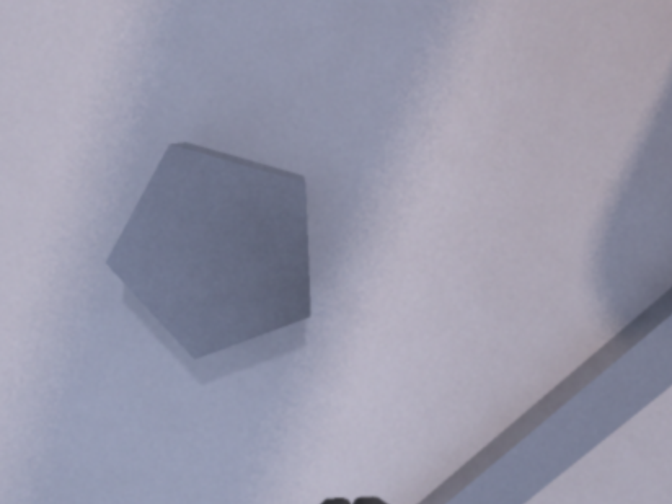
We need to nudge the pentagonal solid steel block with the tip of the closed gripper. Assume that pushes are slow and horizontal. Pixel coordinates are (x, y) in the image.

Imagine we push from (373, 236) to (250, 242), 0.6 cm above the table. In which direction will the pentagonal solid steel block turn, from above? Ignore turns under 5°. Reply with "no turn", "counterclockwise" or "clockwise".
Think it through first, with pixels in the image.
In the image, it goes mostly left.
The center of mass is at (222, 248). Projected to the push's height, it's at (224, 244).
The push's line passes through the center of mass.
Pushing left, through the center of mass, slides it with almost no turn.
Answer: no turn
